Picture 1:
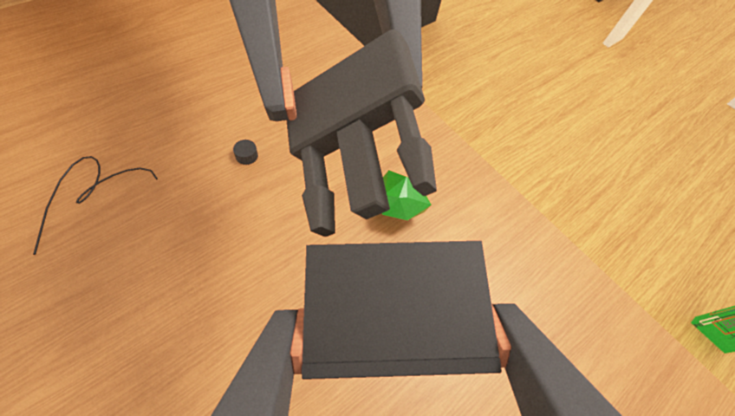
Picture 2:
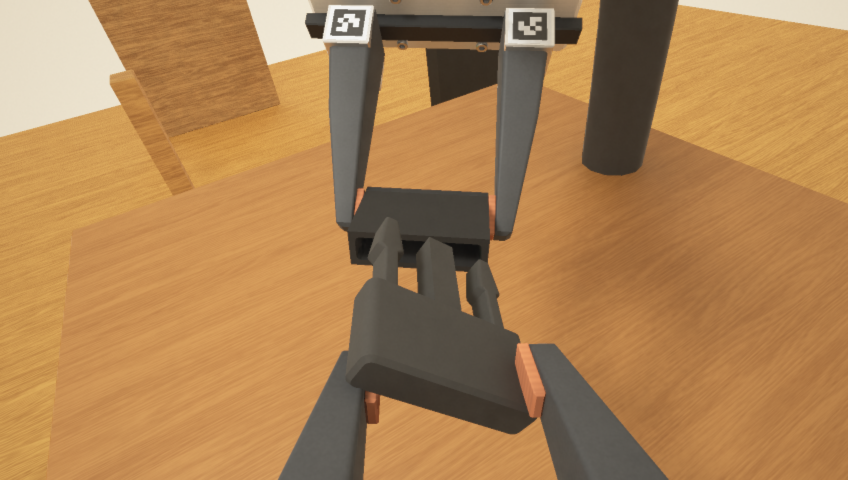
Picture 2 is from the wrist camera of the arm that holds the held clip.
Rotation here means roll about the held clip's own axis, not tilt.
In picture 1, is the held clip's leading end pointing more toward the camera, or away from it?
Toward
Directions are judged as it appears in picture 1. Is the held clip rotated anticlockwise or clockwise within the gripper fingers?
Anticlockwise
